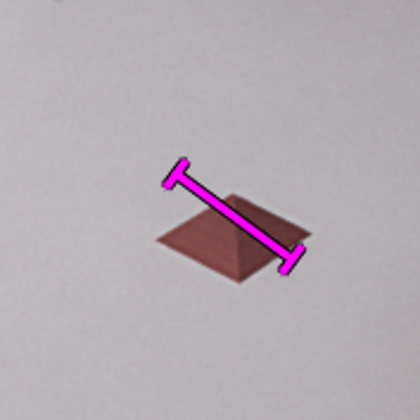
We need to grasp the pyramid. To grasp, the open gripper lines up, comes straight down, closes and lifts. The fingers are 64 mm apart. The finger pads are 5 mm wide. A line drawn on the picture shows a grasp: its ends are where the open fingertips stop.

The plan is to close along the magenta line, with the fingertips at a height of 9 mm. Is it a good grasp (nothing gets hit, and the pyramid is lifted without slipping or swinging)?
No.
